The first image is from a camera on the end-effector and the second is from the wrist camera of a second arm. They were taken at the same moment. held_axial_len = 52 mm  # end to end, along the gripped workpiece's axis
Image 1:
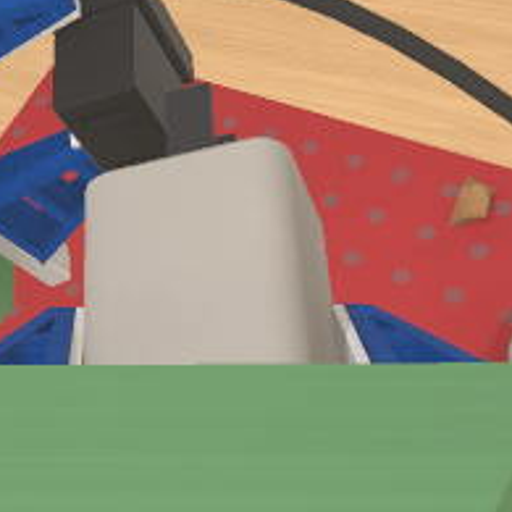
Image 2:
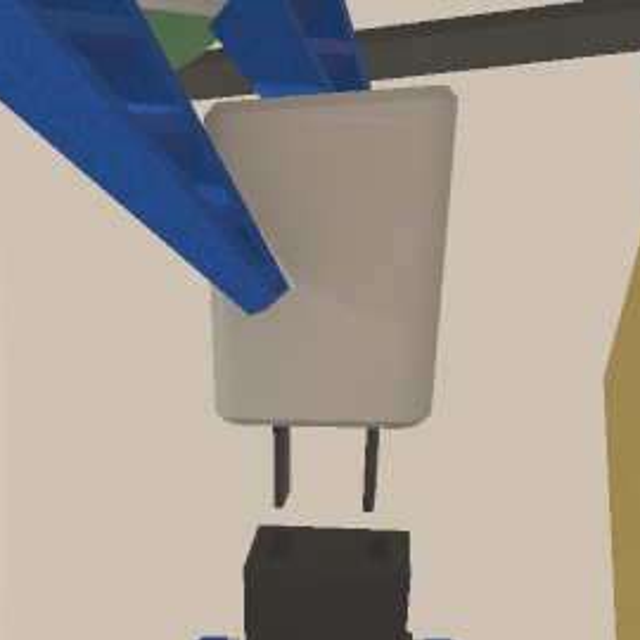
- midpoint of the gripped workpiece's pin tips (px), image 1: (202, 114)
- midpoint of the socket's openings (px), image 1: (121, 139)
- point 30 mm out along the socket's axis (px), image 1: (122, 318)
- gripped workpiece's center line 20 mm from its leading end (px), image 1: (208, 233)
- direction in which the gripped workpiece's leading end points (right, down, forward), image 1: [0.03, -0.87, 0.48]
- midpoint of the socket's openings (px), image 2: (329, 546)
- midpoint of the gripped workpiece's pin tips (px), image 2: (325, 502)
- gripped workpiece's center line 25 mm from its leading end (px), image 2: (329, 328)
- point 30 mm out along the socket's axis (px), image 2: (336, 313)
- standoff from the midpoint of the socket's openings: 0.7 mm
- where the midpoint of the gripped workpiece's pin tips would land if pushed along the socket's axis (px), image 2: (324, 507)
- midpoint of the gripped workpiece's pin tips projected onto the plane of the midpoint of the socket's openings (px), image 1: (201, 110)

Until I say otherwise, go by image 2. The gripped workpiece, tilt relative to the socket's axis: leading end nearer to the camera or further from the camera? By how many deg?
0°

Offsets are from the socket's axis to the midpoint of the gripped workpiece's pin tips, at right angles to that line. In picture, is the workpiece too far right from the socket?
No

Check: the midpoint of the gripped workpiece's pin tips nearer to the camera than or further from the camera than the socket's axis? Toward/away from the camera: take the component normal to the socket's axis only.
further

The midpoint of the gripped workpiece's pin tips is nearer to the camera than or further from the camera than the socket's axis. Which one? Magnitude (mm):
13.4 mm further

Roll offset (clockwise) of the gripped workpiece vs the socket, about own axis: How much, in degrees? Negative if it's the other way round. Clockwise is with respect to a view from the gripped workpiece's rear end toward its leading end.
2

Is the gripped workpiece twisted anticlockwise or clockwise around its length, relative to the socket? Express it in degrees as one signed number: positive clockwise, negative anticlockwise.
2

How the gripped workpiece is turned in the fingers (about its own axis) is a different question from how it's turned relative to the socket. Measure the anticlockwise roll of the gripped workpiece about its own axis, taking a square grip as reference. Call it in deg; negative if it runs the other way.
21
